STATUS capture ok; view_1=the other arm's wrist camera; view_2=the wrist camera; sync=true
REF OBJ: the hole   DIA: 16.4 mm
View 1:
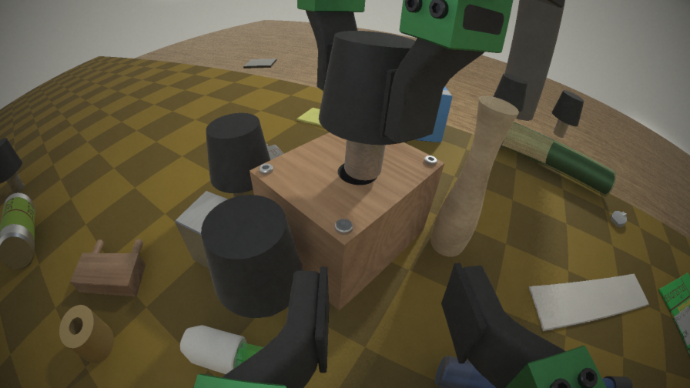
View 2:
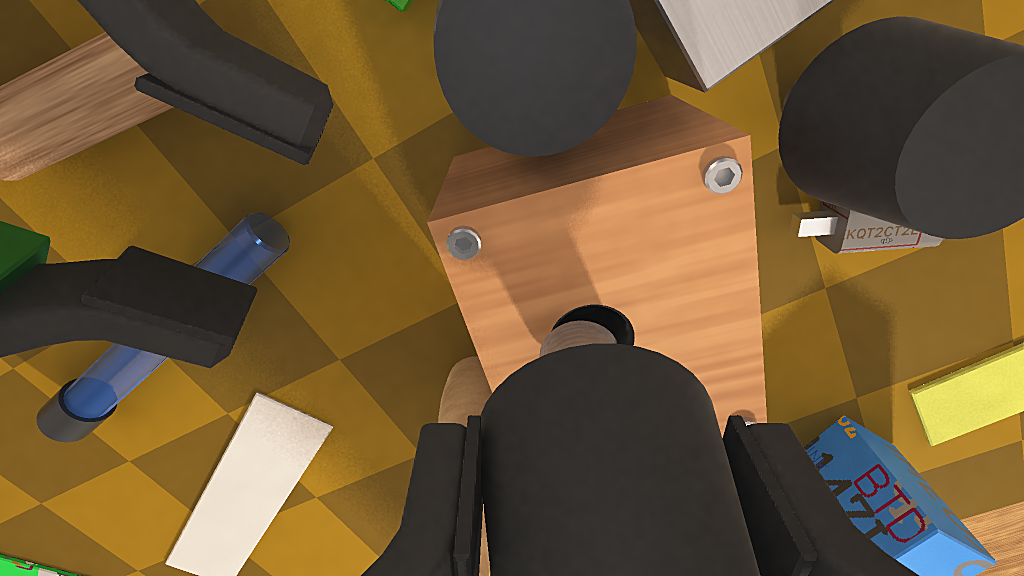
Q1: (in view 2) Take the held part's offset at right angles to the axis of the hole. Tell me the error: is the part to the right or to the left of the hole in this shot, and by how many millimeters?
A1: To the left, 3 millimeters
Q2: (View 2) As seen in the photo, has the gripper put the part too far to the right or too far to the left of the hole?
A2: It has put it too far to the left.
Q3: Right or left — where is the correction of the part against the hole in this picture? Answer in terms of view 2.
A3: Right
